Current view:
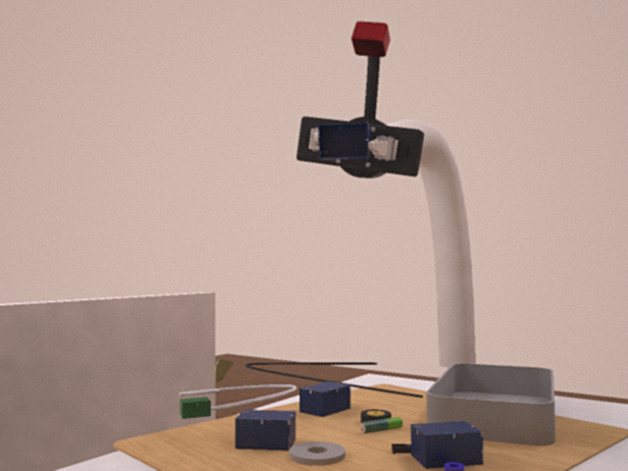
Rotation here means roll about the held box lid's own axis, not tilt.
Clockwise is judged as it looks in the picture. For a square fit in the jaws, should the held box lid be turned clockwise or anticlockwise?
Clockwise
